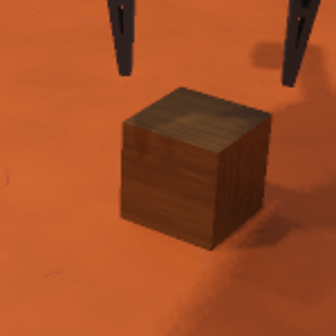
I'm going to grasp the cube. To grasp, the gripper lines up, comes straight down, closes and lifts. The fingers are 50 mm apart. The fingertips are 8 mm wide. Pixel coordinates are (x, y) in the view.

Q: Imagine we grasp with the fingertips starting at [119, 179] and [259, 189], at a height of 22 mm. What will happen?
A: It slips out as the fingers close.
